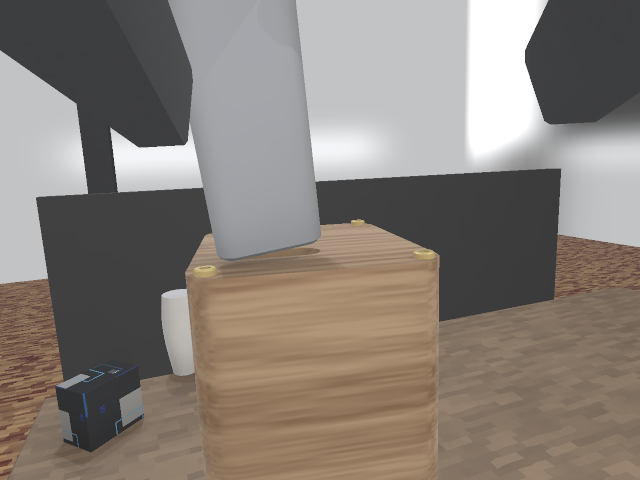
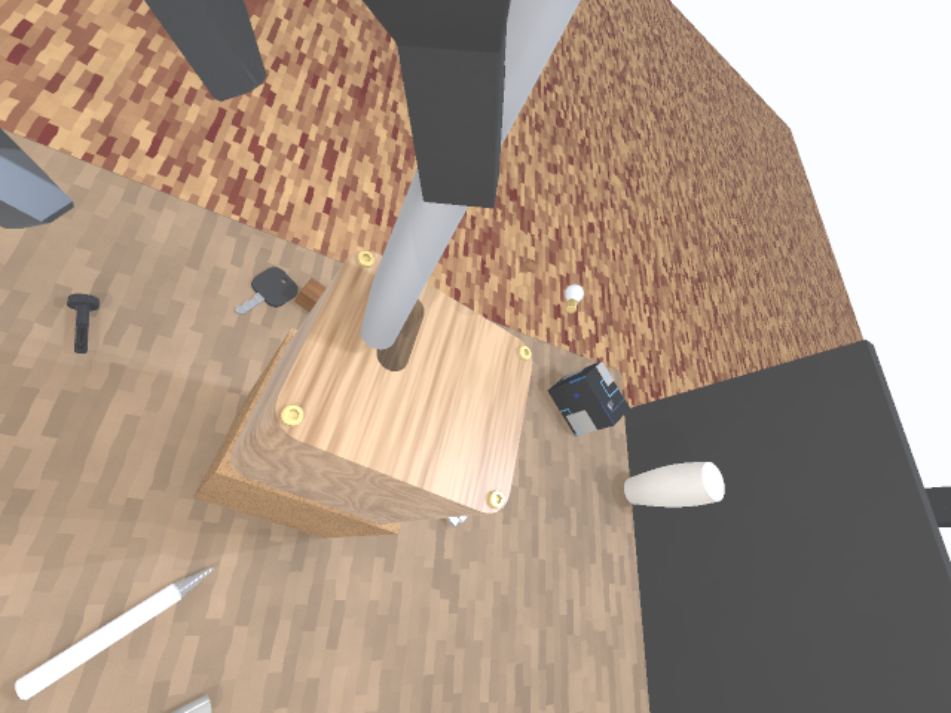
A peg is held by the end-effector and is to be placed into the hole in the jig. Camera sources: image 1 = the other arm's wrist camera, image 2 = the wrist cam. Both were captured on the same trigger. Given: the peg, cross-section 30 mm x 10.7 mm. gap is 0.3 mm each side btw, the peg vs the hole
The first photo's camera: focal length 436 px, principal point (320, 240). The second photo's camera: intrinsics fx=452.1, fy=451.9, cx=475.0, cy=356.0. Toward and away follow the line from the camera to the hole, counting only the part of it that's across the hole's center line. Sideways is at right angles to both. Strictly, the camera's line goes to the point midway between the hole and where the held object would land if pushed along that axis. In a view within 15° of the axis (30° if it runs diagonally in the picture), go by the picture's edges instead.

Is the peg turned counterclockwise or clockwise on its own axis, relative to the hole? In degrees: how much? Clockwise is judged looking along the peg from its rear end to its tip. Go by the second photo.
counterclockwise, 8 degrees
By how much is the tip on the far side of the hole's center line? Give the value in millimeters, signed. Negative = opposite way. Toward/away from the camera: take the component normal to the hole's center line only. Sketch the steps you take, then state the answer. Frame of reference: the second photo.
The second photo: tip at (382, 312), hole at (401, 331)
The first photo: tip at (270, 247), hole at (271, 253)
Let g be the gap along the axis, d the offset away from the second photo's camera, and s the offset downward in the second photo
s ≈ -8.8 mm
In the second photo it looks -0.7 mm out along the axis: 0.56 g + 0.82 d + 0.04 s = -0.7
In the first photo it looks 1.8 mm out along the axis: 0.98 g + 0.06 d + 0.19 s = 1.8
Solving: g = 3.7 mm, d = -3.0 mm
So: -3.0
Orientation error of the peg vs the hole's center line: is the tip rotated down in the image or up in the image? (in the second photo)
down
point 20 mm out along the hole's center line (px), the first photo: (267, 188)
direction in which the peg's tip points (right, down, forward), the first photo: [0.10, 0.93, 0.36]
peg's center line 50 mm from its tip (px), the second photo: (436, 195)
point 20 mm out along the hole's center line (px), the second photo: (430, 306)
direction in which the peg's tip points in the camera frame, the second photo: [-0.41, 0.48, 0.77]
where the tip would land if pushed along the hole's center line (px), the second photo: (377, 316)
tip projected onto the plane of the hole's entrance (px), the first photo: (271, 260)
